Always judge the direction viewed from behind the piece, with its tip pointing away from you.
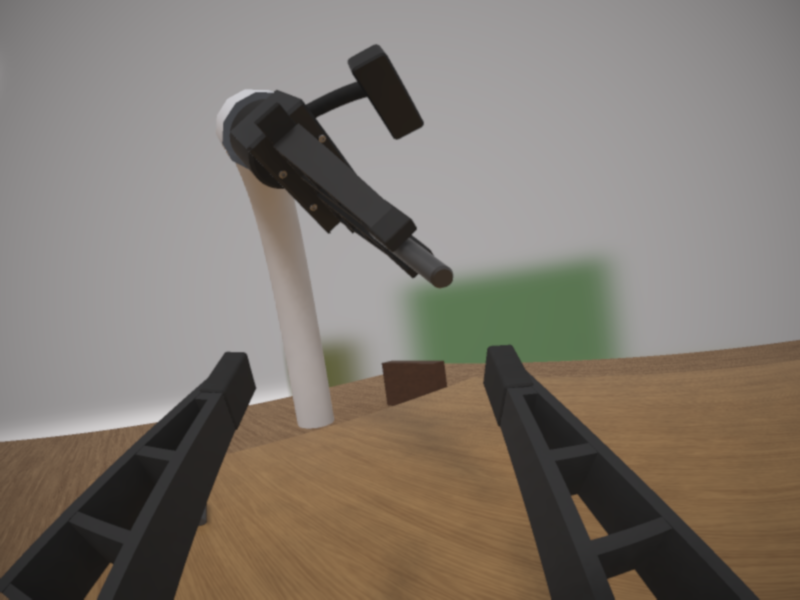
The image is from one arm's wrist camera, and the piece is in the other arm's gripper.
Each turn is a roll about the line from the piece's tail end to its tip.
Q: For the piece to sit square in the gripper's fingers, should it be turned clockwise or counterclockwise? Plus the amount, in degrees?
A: 14.1° counterclockwise
